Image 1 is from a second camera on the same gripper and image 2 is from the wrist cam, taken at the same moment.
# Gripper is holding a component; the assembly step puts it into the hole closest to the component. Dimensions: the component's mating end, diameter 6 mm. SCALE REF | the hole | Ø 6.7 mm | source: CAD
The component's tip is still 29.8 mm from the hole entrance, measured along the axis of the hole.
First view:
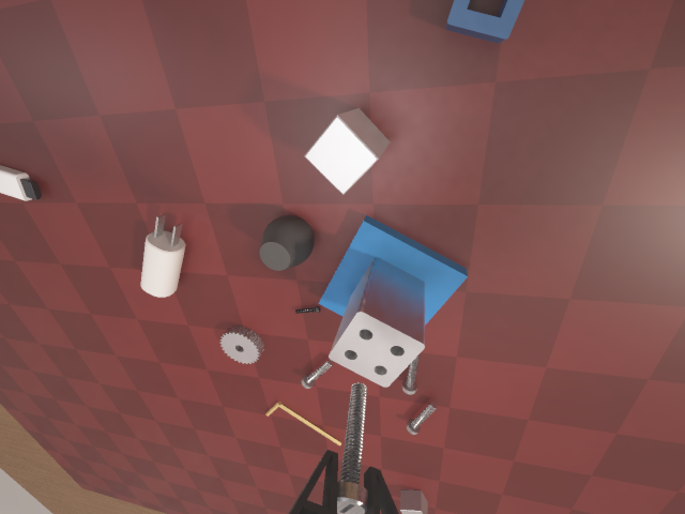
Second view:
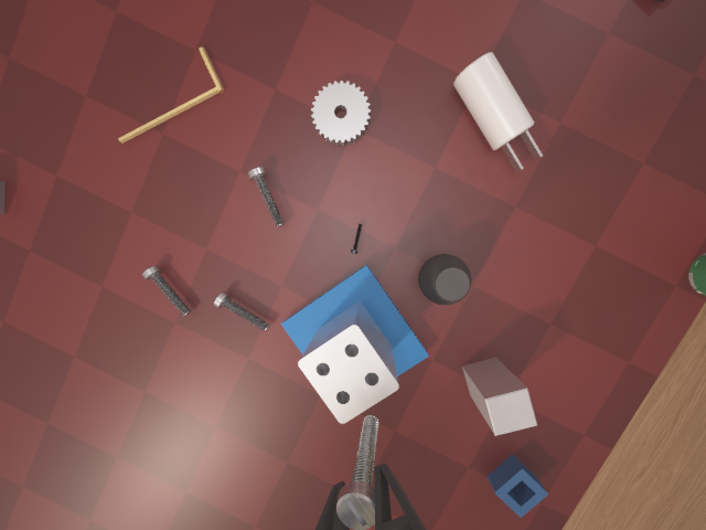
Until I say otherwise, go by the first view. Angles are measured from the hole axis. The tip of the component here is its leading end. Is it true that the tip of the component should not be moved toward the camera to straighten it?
Yes
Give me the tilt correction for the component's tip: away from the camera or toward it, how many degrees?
Away from the camera, 2°
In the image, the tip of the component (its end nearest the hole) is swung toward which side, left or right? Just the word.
left
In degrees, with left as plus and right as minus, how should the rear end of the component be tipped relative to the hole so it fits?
+6°
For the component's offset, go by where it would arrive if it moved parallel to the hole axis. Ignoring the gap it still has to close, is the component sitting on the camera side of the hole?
Yes
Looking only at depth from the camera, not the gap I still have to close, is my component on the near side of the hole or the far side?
It's on the near side.
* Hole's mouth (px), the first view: (365, 334)
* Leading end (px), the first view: (359, 386)
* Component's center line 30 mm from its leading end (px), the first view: (350, 475)
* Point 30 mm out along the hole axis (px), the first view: (352, 388)
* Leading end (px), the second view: (371, 421)
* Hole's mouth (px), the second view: (371, 379)
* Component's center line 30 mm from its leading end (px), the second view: (360, 487)
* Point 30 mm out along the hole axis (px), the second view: (371, 414)
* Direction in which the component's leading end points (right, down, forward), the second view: [0.15, -0.15, 0.98]
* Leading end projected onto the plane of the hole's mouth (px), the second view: (371, 385)
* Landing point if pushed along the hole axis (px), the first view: (371, 333)
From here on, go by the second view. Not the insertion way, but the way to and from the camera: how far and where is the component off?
3.1 mm too far from the camera
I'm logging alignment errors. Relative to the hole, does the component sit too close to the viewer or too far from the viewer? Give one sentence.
It sits too far from the viewer.
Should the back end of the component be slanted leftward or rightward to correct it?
It should be slanted rightward.
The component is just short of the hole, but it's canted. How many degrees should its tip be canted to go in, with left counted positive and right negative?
+6°
